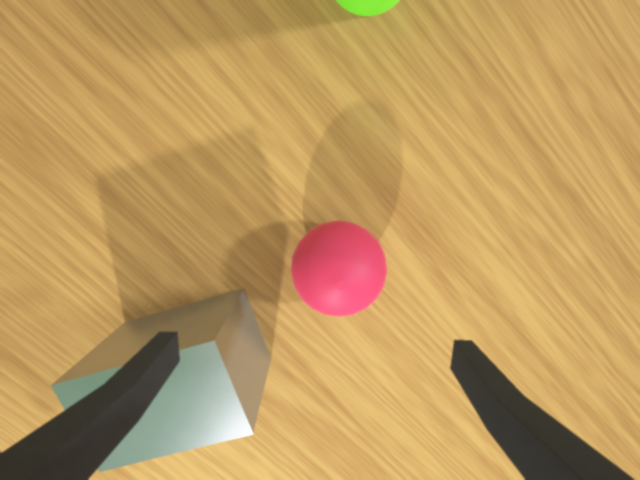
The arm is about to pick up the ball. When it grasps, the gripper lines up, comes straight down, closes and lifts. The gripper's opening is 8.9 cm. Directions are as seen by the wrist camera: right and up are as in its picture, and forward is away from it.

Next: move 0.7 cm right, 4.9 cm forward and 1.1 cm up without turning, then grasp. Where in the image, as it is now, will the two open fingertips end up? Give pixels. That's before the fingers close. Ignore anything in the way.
[236, 291] and [426, 296]

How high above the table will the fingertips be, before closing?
4.1 cm

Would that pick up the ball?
No
